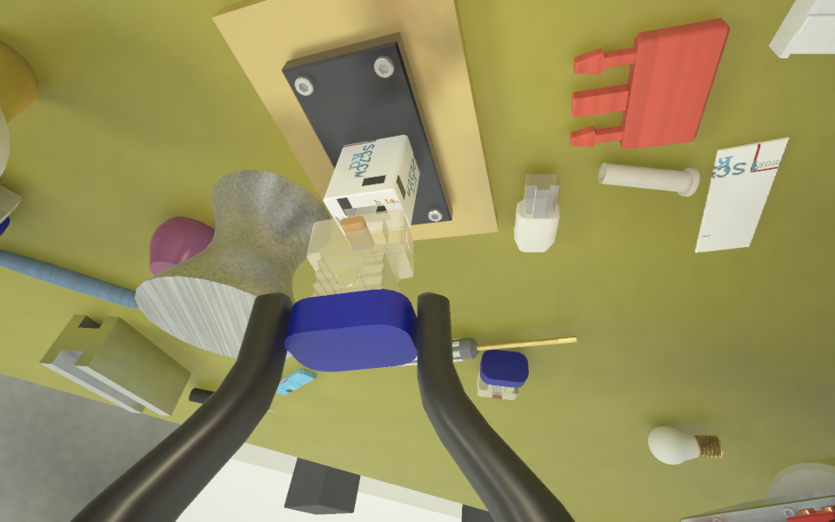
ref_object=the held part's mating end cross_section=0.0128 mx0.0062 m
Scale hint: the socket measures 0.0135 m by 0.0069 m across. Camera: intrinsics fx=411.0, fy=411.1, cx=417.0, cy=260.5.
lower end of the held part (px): [366, 216]
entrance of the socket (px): [367, 214]
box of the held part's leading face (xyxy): [357, 211, 376, 220]
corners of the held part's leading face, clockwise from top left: [357, 214], [374, 211], [376, 217], [359, 220]
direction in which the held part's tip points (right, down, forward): [0.00, -0.77, 0.63]
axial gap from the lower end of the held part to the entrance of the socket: 0.5 mm
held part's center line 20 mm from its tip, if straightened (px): [353, 266]
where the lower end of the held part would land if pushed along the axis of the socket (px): [367, 214]
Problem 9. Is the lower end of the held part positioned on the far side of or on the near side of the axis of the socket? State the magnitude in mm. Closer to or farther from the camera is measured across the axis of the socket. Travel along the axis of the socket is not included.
0.1 mm to the far side
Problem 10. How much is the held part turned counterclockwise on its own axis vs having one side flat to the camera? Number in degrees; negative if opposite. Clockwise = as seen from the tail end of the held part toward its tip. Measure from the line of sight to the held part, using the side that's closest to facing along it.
22
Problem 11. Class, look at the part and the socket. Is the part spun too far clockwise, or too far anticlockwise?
clockwise
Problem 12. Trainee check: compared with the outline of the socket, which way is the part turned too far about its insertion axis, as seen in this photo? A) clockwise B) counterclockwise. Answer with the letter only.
A
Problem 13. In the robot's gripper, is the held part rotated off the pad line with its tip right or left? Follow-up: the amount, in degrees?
0 deg
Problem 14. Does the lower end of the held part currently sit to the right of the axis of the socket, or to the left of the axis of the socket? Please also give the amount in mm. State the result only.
0.0 mm
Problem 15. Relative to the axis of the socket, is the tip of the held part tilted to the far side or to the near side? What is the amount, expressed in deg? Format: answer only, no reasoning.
3 deg to the far side
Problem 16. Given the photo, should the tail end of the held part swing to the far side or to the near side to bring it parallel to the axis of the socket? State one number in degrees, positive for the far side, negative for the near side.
3
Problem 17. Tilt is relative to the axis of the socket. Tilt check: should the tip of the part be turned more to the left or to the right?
right
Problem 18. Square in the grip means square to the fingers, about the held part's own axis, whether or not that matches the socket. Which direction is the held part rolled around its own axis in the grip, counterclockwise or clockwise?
counterclockwise
